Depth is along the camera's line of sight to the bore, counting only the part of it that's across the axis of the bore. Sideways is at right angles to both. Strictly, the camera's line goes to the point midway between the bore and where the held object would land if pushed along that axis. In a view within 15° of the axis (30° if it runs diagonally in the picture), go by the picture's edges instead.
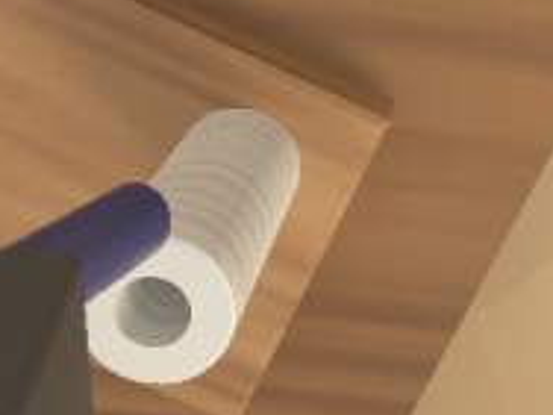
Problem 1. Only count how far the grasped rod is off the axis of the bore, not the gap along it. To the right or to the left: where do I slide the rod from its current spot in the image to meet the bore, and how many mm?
To the right, 5.6 mm

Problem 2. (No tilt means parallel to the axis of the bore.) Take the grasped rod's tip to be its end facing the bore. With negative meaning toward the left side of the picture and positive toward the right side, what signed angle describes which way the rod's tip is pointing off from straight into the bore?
+12°

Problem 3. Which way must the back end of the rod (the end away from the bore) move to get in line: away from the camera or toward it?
Away from the camera

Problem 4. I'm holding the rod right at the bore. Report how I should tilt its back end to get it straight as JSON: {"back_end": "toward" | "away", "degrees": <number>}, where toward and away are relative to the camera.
{"back_end": "away", "degrees": 6}

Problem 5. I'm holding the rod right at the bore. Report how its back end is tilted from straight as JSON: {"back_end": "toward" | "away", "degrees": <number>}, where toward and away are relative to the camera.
{"back_end": "toward", "degrees": 6}

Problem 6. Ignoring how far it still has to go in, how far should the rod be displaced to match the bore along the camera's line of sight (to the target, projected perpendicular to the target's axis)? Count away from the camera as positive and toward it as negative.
+9.1 mm
